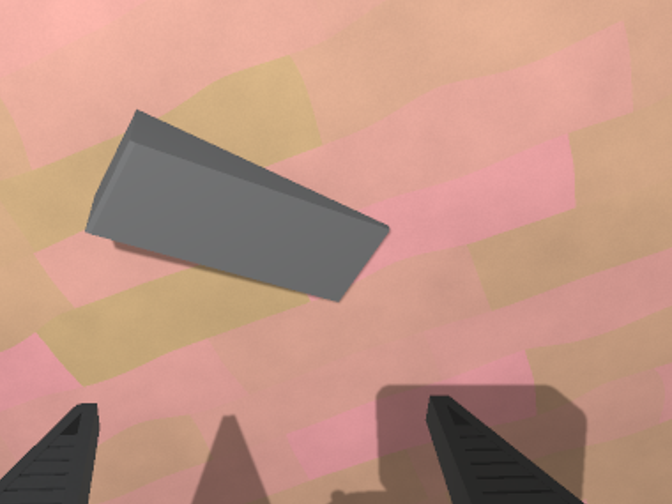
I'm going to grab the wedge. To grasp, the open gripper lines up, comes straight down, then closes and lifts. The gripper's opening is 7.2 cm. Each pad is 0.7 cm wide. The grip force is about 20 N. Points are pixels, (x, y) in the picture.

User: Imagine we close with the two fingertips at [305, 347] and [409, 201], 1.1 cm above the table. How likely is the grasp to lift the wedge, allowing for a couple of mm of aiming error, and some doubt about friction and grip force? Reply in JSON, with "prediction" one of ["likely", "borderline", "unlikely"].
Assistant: {"prediction": "unlikely"}
